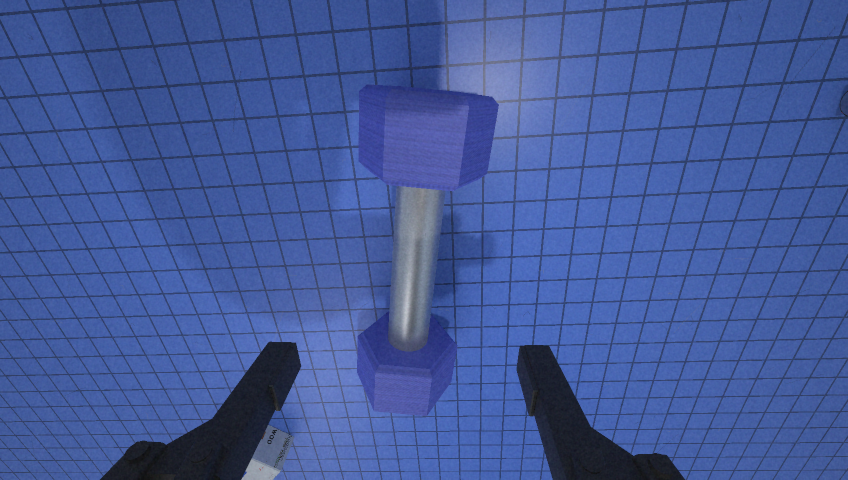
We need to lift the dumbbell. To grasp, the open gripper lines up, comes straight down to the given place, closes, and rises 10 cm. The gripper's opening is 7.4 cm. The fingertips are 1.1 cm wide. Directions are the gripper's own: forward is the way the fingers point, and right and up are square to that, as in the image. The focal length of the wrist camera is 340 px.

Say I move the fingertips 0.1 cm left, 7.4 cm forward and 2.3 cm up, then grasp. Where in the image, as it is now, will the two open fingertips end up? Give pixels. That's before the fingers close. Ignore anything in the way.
(343, 214) and (488, 213)

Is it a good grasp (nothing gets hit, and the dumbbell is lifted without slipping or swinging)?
No

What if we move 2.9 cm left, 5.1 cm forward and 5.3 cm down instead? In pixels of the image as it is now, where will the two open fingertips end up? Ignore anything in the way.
(296, 359) and (432, 361)

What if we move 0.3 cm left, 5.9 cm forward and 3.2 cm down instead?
(343, 319) and (481, 320)
